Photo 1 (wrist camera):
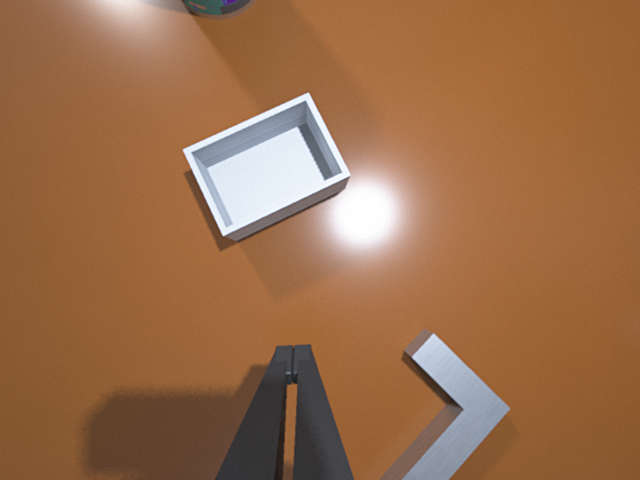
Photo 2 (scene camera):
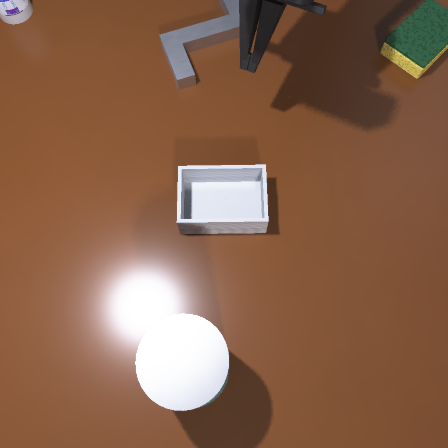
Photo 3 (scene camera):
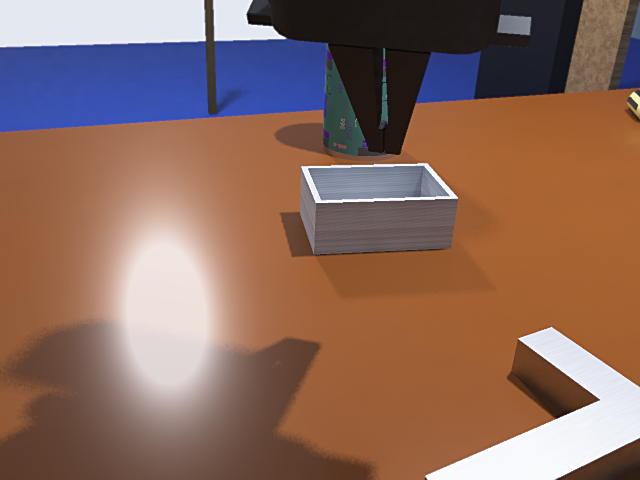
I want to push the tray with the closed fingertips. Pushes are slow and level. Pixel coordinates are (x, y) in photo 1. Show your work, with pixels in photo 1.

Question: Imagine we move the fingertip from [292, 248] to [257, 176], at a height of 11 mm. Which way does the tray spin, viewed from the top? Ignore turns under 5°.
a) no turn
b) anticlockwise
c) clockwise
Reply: Center of mass: [271, 172]
Looking along the push, its line passes 10 mm left of the center of mass.
Pushing on the left turns it clockwise.
Answer: c
